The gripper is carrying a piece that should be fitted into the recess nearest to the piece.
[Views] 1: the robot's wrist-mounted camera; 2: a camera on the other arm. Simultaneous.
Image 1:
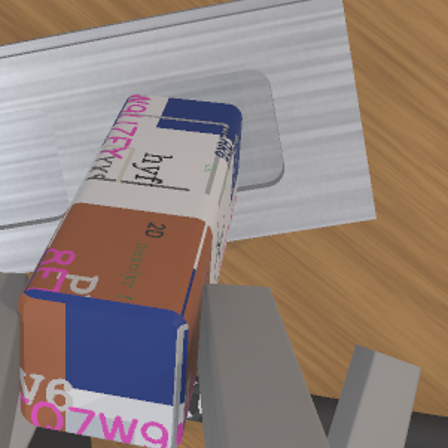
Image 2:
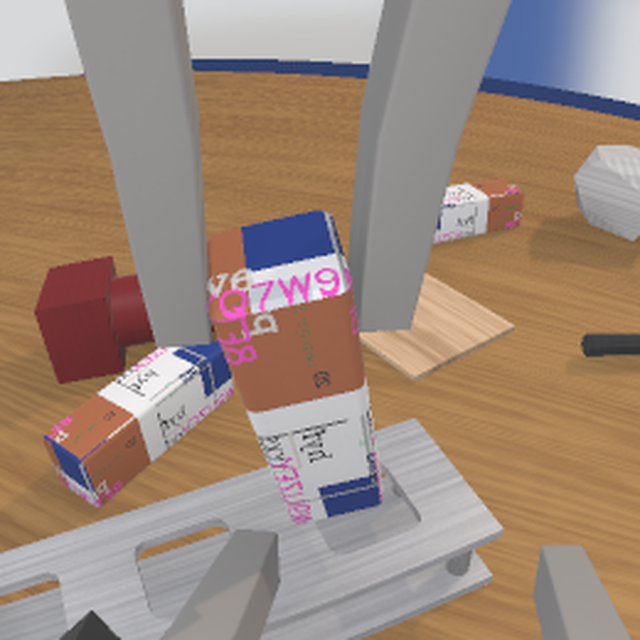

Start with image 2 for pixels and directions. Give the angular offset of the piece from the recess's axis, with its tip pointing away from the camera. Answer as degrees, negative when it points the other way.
12
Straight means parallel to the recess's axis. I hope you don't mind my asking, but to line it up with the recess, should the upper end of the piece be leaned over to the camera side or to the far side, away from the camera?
Far side
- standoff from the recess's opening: 10 mm
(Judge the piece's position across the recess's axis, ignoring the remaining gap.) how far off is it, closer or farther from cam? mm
closer, 1 mm
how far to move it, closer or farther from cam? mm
farther, 1 mm
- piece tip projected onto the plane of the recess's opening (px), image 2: [333, 510]
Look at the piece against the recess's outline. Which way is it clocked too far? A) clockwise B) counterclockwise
A
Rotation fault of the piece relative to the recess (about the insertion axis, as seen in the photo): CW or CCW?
CW
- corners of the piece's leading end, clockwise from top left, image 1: [131, 96], [237, 107], [230, 203], [128, 190]
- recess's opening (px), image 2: [360, 506]
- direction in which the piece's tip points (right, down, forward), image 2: [0.07, 0.59, 0.80]
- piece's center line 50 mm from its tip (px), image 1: [105, 359]
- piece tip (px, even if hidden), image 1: [181, 150]
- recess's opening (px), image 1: [216, 136]
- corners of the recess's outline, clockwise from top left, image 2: [296, 489], [382, 460], [426, 523], [334, 559]
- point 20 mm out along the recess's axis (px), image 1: [218, 172]
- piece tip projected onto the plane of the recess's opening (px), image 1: [182, 134]
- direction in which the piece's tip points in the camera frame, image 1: [0.24, -0.37, 0.89]
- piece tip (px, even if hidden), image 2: [331, 476]
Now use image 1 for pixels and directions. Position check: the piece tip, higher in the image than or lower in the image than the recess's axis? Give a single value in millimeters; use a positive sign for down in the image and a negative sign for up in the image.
0
